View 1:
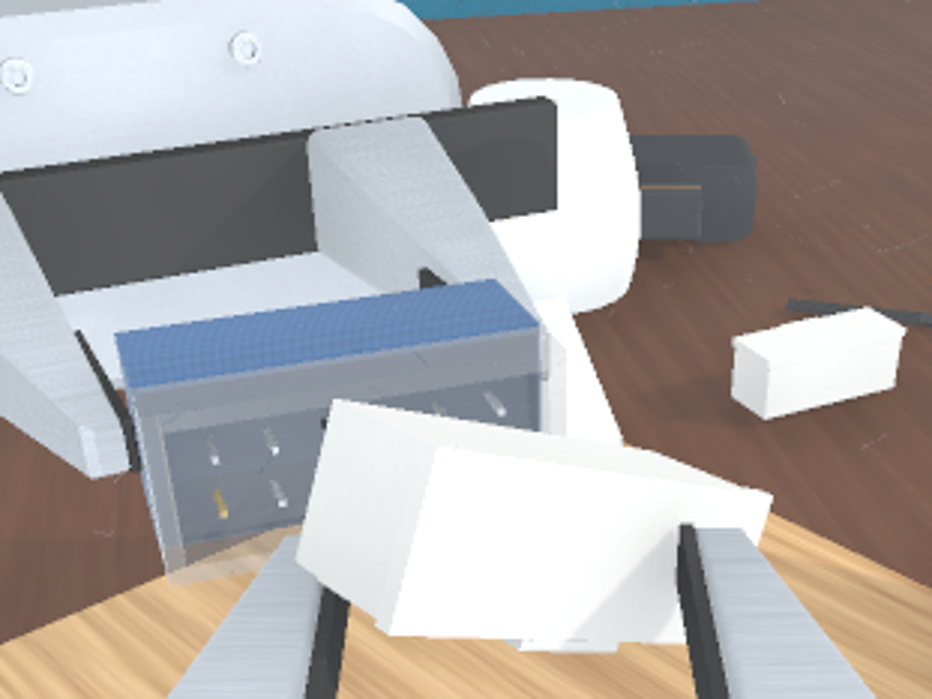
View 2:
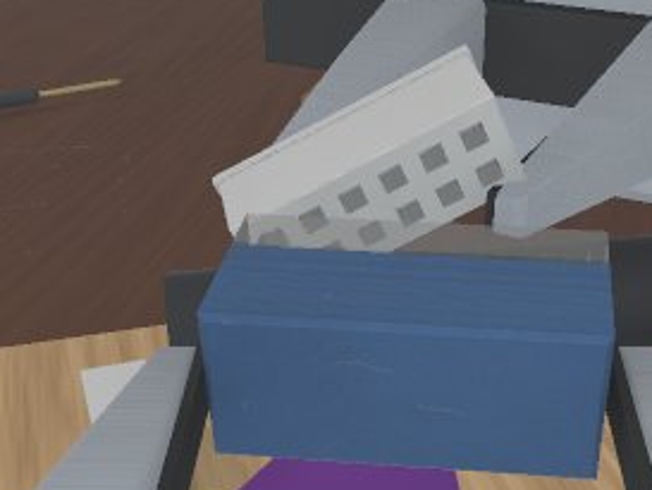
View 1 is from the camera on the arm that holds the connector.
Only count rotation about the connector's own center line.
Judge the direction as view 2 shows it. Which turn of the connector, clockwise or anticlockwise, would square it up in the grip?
Clockwise
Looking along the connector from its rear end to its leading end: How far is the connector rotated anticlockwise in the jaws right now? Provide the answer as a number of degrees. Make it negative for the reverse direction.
-21
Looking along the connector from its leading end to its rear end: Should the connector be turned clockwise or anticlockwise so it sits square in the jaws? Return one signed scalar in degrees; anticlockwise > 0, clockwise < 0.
-21
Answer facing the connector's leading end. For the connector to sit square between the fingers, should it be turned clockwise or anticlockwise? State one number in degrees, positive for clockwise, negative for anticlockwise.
21
